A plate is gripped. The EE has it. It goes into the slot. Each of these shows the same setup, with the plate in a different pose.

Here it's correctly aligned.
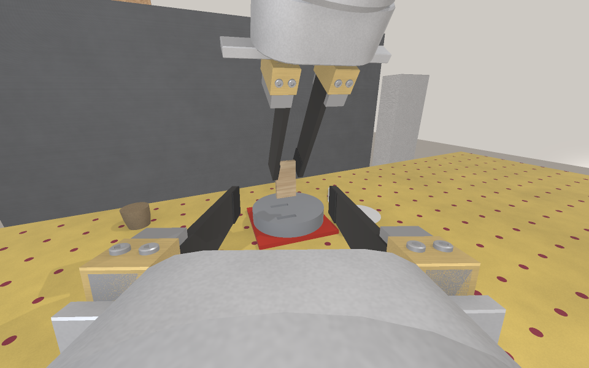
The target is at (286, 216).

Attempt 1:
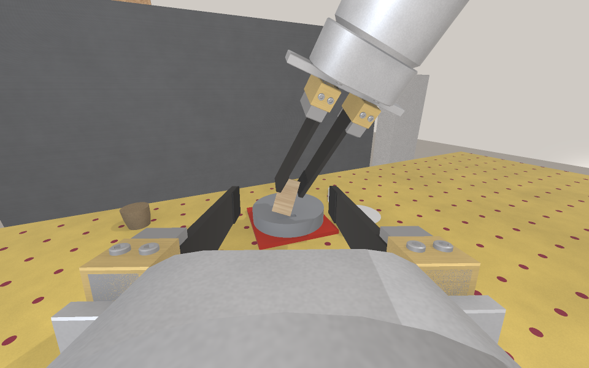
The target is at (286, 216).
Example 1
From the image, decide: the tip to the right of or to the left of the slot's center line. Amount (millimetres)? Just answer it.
6 mm left

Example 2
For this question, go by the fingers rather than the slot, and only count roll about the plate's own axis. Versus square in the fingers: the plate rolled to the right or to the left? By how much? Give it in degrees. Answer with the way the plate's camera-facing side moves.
22° left

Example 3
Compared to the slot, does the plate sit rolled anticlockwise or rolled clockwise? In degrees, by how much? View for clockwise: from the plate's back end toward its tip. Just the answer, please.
22° clockwise
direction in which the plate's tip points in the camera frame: [-0.28, 0.96, 0.09]
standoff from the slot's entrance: 5 mm

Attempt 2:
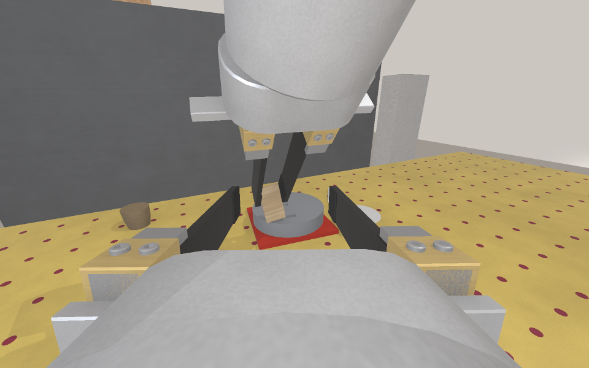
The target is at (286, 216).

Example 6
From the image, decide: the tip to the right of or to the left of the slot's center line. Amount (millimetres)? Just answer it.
11 mm left

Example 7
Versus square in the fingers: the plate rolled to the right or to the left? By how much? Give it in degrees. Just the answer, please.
2° left

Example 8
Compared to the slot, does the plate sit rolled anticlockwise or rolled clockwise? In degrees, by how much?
1° clockwise
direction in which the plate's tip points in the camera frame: [0.19, 0.91, 0.37]
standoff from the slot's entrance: 2 mm

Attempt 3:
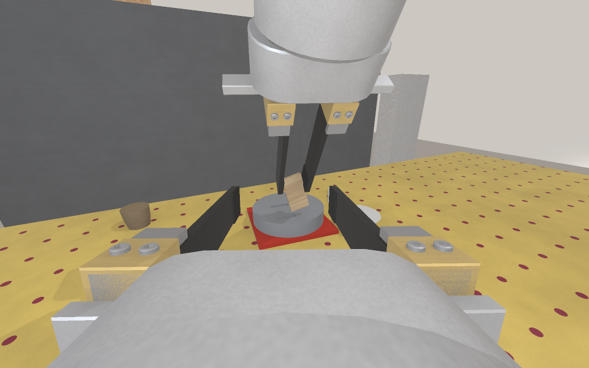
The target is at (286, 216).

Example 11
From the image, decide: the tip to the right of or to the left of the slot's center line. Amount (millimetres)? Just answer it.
15 mm right

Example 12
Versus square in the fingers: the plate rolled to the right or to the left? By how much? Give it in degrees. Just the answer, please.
7° right

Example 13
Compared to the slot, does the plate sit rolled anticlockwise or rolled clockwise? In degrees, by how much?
1° clockwise
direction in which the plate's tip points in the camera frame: [0.26, 0.88, 0.41]
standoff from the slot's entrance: 9 mm
